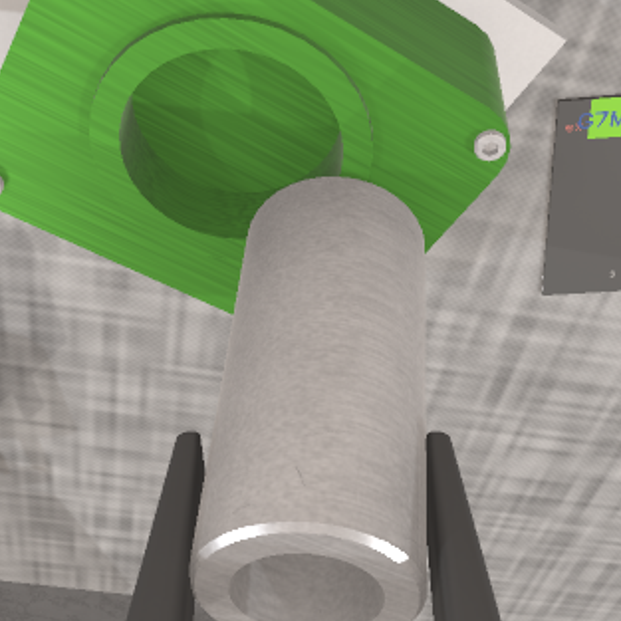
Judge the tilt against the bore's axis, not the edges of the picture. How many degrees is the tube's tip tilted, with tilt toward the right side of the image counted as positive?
2°
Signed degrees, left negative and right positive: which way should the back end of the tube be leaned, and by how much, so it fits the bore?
+2°
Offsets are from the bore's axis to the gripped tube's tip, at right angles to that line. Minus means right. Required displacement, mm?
20.3 mm
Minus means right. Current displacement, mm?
-20.3 mm
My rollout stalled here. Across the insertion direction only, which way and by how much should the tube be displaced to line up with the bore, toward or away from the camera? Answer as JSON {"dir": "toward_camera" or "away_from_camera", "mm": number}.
{"dir": "toward_camera", "mm": 18.8}
